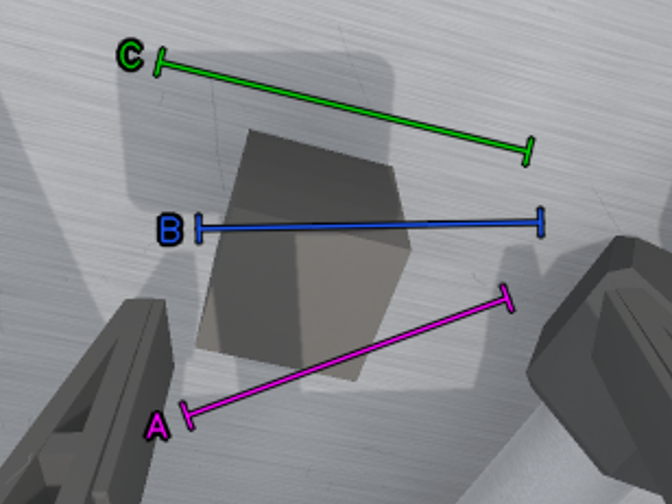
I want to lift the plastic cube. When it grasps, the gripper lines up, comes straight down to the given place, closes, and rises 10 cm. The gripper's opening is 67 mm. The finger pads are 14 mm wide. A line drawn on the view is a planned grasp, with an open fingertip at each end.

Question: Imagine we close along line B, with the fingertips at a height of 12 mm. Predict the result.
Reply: It's held firmly, and lifts cleanly.
